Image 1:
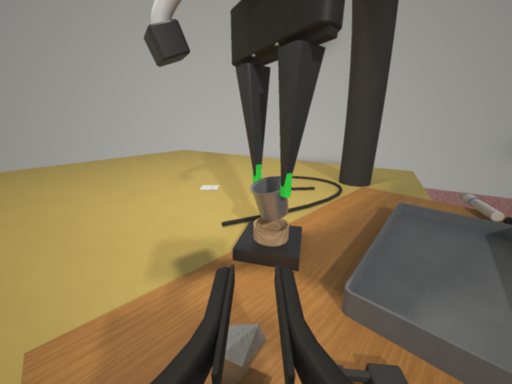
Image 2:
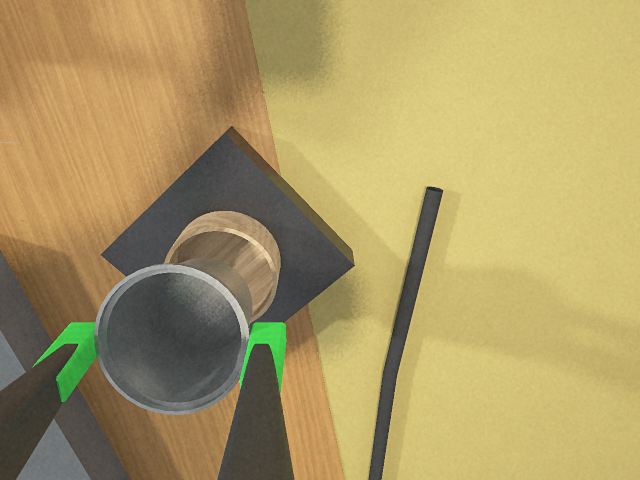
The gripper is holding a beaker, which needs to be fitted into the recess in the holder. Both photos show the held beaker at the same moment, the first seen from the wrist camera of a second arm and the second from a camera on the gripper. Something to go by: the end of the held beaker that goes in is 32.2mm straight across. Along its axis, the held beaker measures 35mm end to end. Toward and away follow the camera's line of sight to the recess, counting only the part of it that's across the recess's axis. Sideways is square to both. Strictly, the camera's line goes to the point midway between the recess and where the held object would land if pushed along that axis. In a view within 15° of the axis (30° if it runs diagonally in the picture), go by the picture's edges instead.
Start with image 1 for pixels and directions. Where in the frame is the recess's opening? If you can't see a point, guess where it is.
[271, 223]
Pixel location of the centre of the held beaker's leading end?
[274, 211]
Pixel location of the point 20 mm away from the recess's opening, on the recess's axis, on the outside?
[271, 207]
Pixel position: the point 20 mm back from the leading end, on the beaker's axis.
[271, 196]
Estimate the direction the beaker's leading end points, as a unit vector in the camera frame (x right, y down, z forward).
[0.20, 0.87, 0.44]
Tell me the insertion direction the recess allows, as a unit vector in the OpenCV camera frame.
[-0.01, 0.95, 0.31]
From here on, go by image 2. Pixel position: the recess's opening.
[220, 279]
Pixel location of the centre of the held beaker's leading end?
[204, 305]
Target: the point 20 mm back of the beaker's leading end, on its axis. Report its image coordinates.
[187, 324]
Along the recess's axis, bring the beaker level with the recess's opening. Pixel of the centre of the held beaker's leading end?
[213, 283]
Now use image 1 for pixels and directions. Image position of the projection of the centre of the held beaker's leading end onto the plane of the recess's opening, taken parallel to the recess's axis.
[273, 224]
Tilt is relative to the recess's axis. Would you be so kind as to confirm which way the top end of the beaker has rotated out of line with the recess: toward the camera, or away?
Toward
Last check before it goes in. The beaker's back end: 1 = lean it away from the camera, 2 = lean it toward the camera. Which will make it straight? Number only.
1
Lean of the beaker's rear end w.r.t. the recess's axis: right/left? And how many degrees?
11° left
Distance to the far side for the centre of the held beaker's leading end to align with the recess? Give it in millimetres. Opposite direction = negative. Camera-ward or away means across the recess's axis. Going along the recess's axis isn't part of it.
0.9
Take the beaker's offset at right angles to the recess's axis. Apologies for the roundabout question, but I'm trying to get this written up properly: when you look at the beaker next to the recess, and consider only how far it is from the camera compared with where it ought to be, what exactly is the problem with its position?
It's too close to the camera
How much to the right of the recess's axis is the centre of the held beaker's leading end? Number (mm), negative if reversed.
2.8
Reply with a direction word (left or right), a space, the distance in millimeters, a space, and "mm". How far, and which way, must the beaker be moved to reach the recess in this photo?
left 2.8 mm
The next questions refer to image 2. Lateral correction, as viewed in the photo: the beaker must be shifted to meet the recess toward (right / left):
Right
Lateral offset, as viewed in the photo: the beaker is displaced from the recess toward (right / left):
Left
